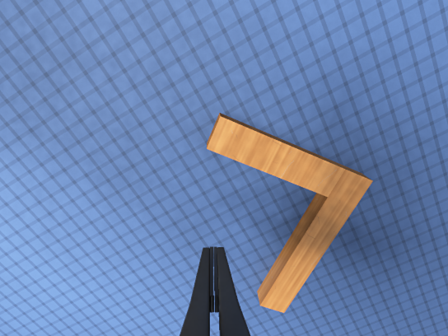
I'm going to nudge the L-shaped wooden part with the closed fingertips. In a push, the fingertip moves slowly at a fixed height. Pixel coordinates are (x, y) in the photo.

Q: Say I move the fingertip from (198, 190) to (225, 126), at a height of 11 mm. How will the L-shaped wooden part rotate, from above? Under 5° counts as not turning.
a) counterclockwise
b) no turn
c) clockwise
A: c
